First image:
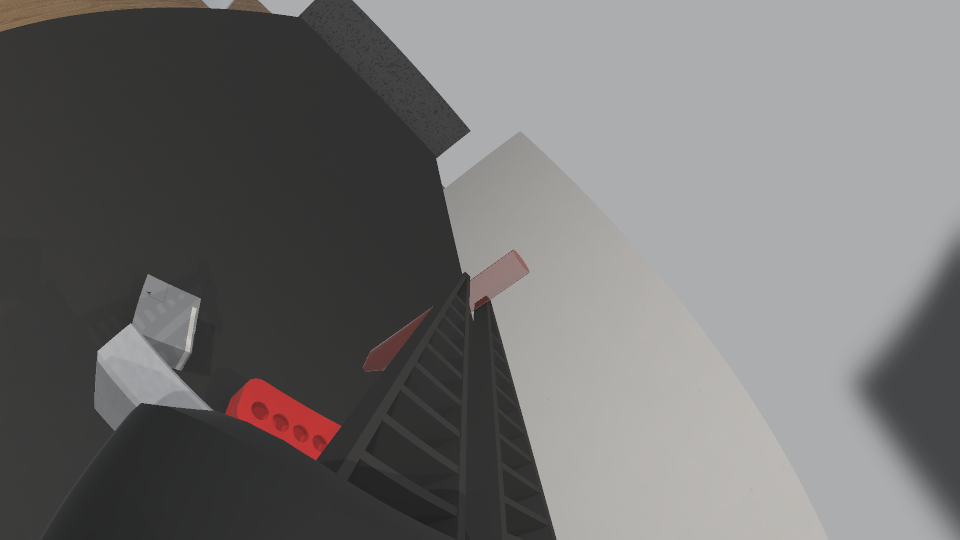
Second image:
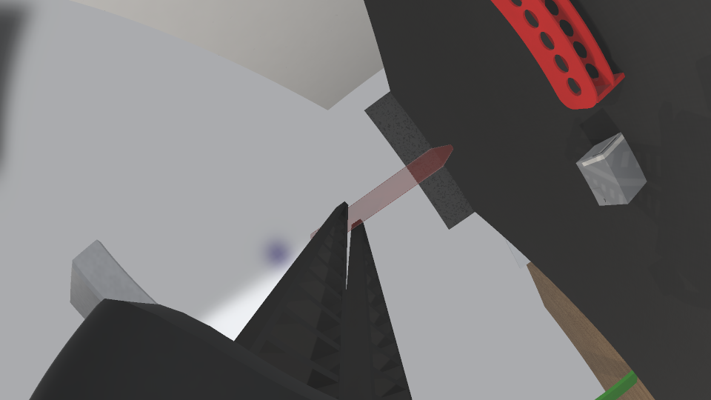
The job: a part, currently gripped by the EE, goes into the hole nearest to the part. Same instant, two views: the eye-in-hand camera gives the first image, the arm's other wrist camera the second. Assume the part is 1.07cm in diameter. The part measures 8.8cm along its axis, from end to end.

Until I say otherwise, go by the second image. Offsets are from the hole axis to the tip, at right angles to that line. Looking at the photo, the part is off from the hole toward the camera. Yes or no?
Yes
